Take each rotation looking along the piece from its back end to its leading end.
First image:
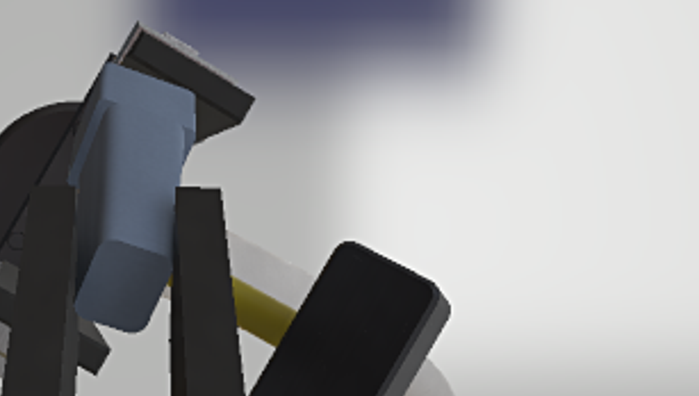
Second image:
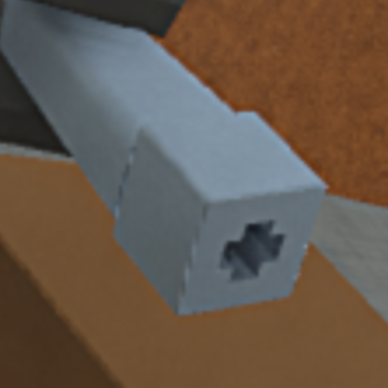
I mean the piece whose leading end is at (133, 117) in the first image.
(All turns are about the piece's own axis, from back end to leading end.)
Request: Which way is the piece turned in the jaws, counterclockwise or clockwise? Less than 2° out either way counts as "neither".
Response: Clockwise

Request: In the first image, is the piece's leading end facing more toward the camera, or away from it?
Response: Away

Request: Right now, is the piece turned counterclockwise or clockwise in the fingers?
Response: Clockwise
